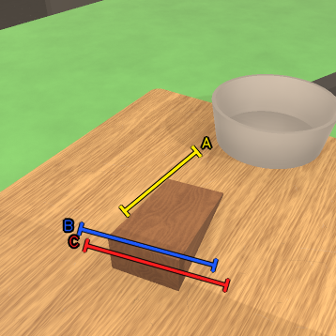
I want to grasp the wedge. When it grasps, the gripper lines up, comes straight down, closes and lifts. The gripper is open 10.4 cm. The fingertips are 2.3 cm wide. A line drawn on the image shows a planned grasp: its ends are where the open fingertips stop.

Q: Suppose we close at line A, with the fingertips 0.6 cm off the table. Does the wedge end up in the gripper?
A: No
